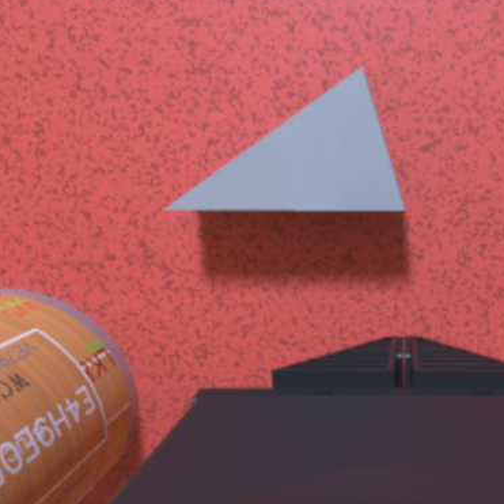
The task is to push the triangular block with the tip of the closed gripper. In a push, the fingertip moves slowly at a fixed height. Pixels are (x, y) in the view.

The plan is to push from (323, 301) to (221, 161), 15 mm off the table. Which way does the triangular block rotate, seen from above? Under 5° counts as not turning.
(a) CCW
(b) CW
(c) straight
b
